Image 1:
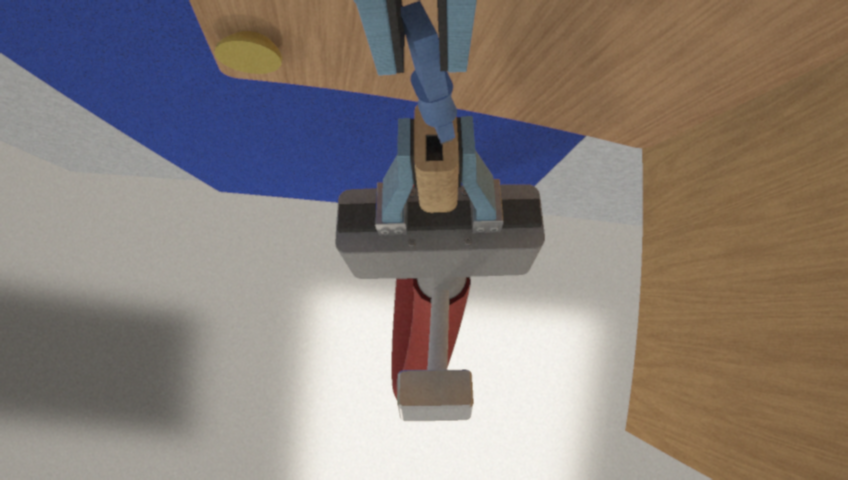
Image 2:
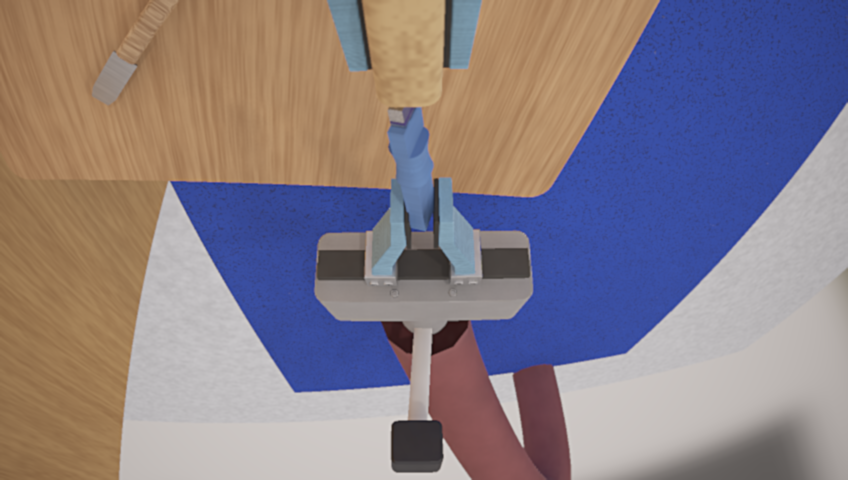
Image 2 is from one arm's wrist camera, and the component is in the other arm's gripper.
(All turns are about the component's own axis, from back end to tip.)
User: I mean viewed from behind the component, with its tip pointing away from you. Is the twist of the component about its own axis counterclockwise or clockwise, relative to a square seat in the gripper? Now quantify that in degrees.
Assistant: 19° counterclockwise

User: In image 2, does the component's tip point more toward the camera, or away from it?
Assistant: Toward

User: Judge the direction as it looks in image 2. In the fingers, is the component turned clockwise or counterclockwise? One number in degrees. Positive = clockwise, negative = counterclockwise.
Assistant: 19

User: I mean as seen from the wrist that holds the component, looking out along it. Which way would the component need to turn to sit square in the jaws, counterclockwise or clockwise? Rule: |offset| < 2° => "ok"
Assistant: Clockwise
